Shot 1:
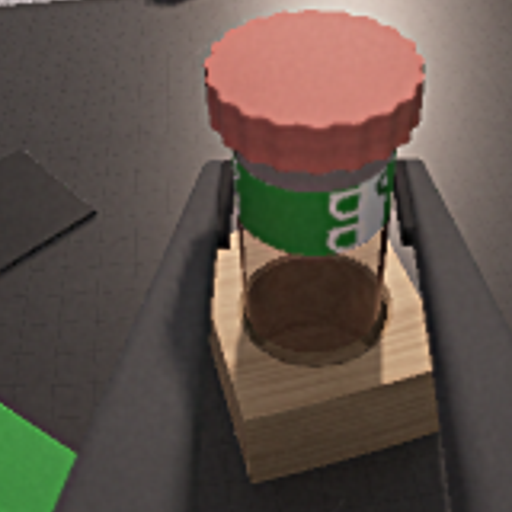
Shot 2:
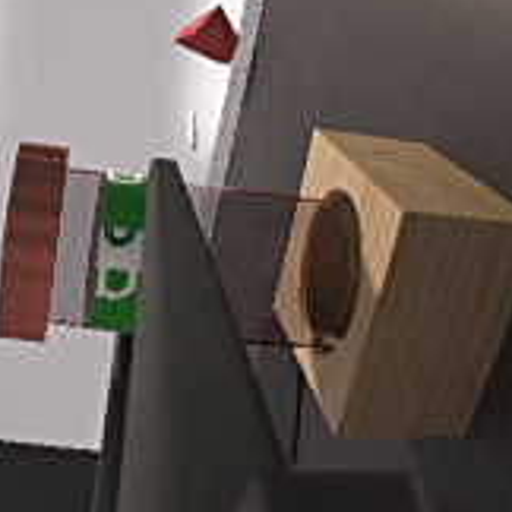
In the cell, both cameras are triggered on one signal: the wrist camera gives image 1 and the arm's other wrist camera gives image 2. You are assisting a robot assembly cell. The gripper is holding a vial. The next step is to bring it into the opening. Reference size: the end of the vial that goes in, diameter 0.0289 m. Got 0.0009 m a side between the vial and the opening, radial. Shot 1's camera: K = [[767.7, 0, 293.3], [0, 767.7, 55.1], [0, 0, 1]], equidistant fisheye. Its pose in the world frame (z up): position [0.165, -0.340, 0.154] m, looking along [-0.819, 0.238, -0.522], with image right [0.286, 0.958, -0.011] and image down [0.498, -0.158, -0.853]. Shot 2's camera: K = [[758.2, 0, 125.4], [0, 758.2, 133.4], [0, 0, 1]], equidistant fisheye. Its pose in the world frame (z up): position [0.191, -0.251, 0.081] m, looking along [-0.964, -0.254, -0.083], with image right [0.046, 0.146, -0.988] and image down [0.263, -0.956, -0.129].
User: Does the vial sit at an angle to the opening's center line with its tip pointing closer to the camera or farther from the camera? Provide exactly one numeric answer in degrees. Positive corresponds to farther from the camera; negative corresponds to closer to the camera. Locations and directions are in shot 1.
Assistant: 0
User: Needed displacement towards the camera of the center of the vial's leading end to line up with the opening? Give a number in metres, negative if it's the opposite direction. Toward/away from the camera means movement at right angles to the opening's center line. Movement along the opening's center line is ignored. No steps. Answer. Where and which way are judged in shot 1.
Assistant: 0.000
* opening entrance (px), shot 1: x=315, y=305
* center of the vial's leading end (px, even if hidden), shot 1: x=312, y=301
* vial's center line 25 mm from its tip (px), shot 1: x=313, y=216
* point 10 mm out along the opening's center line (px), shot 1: x=315, y=274
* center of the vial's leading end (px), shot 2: x=320, y=274
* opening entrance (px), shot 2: x=327, y=272
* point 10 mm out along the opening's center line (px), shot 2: x=279, y=267
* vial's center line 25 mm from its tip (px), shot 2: x=194, y=261
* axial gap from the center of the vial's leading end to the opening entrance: 0.001 m
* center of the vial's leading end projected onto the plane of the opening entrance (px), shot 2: x=326, y=274
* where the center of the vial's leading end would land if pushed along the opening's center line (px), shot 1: x=312, y=305
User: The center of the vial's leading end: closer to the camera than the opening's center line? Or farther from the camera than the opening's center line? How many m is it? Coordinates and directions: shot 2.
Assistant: 0.000 m
